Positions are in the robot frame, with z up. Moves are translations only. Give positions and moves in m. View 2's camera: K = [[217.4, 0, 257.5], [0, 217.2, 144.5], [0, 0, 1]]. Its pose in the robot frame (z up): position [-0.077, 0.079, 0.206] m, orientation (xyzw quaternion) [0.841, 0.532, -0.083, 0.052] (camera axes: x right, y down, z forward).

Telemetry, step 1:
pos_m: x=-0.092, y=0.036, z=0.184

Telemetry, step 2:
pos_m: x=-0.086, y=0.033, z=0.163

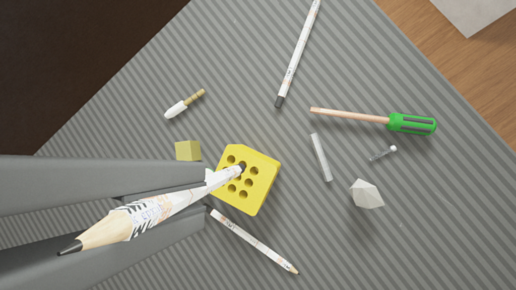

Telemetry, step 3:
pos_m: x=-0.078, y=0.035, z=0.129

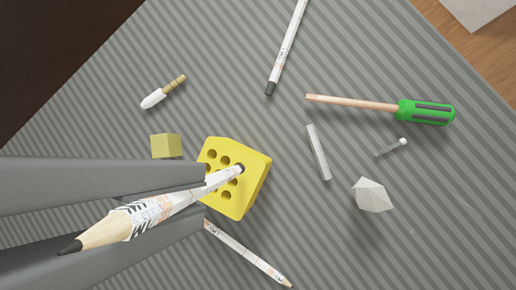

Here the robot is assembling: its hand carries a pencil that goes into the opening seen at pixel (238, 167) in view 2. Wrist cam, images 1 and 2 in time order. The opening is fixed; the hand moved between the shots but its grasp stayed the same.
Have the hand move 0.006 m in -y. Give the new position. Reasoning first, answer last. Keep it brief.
Now at x=-0.078, y=0.035, z=0.129
Move by x=0.000, y=-0.006, z=0.000
x: -0.078 + 0.000 = -0.078
y: 0.035 - 0.006 = 0.029
z: 0.129 + 0.000 = 0.129
So: x=-0.078, y=0.029, z=0.129
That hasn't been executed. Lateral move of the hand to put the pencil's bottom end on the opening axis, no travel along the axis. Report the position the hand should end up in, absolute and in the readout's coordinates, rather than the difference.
x=-0.079, y=0.032, z=0.129
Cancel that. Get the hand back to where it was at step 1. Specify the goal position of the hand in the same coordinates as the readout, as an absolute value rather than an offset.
x=-0.092, y=0.036, z=0.184
